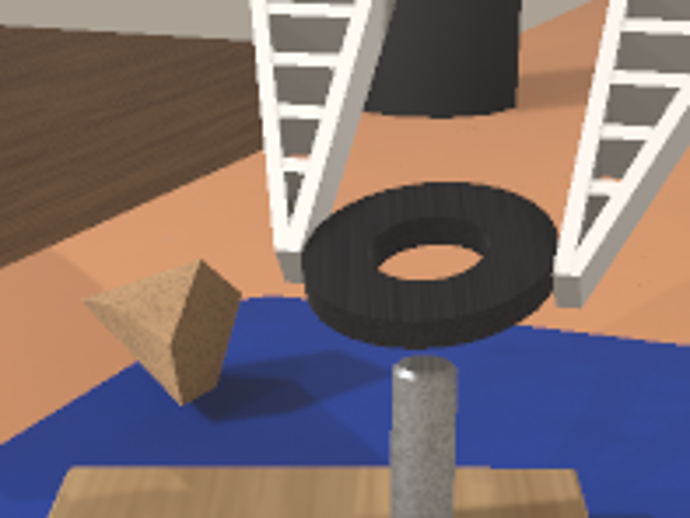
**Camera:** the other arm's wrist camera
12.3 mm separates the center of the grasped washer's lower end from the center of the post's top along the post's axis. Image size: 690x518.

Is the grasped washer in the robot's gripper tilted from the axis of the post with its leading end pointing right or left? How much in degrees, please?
Right, 5°
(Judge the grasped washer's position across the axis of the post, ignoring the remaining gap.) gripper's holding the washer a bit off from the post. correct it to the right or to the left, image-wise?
to the left
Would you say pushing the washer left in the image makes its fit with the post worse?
No
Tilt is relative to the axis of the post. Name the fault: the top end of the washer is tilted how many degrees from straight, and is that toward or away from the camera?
16 degrees toward the camera
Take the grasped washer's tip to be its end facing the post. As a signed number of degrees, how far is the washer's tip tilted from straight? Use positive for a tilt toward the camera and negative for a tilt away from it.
-16°
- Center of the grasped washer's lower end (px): [431, 276]
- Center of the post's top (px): [424, 363]
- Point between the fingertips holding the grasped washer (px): [426, 279]
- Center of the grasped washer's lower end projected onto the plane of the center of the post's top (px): [430, 360]
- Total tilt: 17°
